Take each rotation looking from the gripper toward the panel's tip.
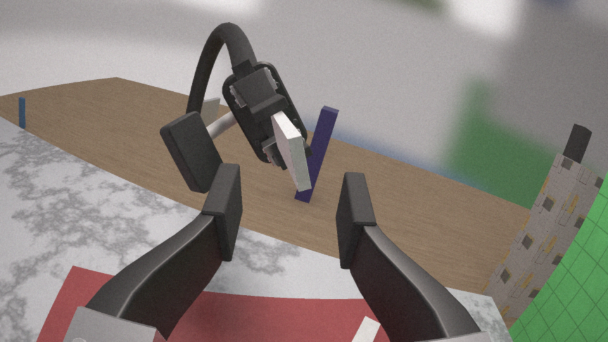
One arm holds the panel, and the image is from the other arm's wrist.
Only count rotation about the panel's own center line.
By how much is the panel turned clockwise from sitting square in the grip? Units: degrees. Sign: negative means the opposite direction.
-15

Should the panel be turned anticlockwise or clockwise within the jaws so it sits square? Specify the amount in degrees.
clockwise, 15°

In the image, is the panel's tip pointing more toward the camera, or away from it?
toward
